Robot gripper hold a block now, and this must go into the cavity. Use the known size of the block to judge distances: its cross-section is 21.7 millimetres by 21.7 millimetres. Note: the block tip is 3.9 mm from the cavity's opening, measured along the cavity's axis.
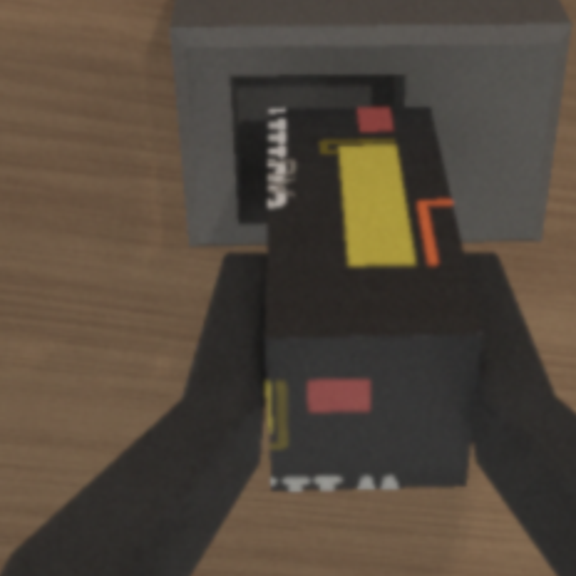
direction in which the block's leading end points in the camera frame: [-0.04, -0.60, 0.80]
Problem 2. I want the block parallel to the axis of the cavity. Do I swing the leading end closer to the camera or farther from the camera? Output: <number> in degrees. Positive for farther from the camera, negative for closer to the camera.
0
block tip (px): x=349, y=177
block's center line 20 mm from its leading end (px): x=356, y=258
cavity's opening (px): x=318, y=152
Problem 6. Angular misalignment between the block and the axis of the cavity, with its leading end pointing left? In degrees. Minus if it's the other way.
0
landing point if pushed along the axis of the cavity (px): x=348, y=163
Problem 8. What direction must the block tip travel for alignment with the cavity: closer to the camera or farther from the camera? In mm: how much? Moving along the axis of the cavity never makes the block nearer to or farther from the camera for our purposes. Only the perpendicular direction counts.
2.1 mm closer
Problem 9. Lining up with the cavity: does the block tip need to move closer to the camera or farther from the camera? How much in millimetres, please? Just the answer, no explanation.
2.1 mm closer
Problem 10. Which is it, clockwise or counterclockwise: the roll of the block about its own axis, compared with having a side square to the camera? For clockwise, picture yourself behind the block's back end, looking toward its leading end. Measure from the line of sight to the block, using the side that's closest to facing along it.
clockwise
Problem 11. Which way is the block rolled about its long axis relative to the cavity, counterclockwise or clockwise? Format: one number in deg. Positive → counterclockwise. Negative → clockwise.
0
